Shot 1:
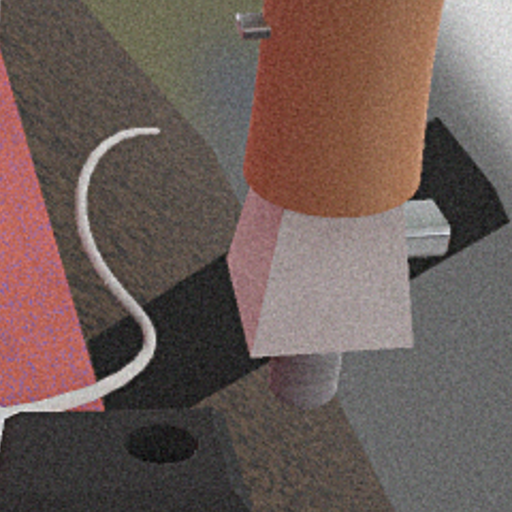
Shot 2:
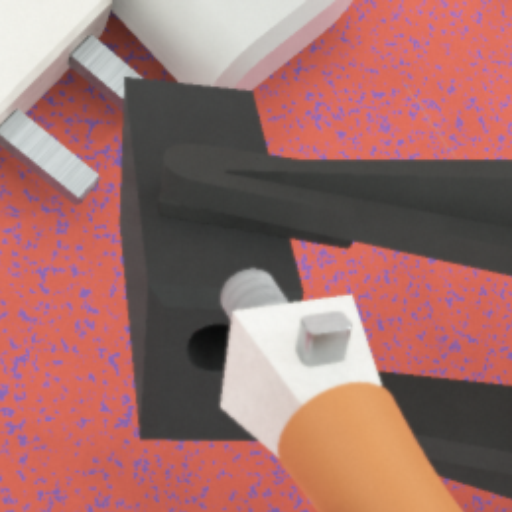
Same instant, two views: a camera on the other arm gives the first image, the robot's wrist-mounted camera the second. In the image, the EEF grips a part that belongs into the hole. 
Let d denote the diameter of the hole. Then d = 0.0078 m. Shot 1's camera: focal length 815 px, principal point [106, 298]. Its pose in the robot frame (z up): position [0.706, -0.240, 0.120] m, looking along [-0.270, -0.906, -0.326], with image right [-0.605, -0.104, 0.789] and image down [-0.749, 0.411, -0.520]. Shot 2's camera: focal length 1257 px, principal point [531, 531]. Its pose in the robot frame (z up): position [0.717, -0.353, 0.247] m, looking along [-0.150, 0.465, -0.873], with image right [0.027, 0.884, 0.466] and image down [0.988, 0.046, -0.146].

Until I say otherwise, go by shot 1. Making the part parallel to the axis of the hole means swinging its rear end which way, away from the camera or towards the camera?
Away
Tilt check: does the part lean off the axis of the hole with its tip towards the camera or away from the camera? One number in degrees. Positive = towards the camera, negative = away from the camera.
-17
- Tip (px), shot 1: [301, 385]
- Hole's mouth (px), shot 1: [160, 441]
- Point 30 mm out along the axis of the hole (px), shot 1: [163, 165]
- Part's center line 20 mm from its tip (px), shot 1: [322, 221]
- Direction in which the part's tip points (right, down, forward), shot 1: [0.06, 0.78, 0.63]
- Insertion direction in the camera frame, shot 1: [0.02, 0.93, 0.38]
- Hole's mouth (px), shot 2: [217, 349]
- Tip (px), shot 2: [246, 291]
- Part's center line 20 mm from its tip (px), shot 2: [317, 400]
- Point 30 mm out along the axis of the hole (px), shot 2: [244, 508]
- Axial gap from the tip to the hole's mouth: 0.73 cm
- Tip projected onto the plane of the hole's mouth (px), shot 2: [239, 256]
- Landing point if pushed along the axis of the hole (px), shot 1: [296, 446]
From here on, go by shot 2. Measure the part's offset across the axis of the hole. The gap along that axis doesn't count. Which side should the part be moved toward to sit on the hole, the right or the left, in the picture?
left
